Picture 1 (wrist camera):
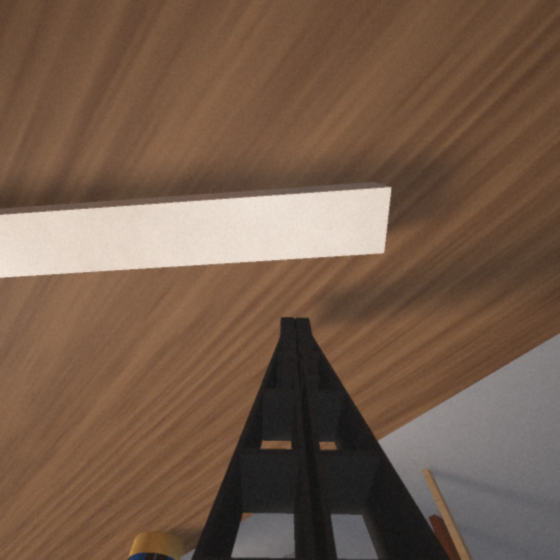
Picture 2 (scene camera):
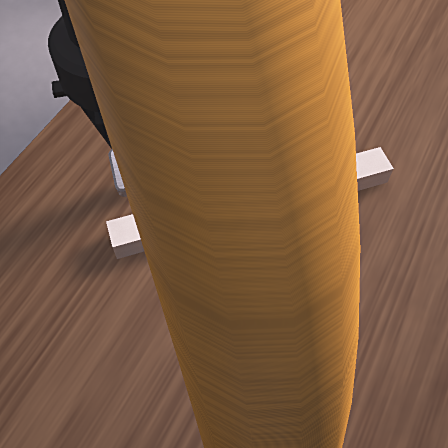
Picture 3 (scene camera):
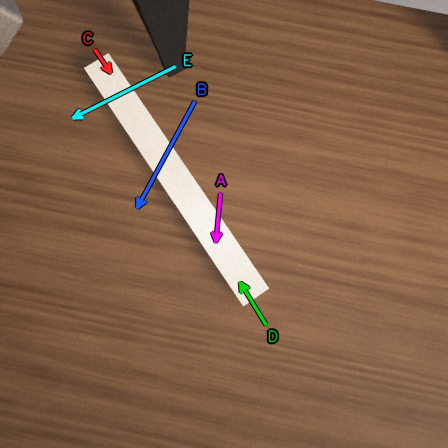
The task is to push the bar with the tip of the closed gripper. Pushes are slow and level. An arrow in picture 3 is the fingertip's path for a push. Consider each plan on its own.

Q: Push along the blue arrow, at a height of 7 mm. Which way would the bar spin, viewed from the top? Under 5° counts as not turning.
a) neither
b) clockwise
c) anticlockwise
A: c

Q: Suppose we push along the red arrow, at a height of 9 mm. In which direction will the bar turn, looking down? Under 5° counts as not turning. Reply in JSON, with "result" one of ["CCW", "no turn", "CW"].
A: {"result": "no turn"}

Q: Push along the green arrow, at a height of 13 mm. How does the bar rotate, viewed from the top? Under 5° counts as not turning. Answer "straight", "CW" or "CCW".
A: straight
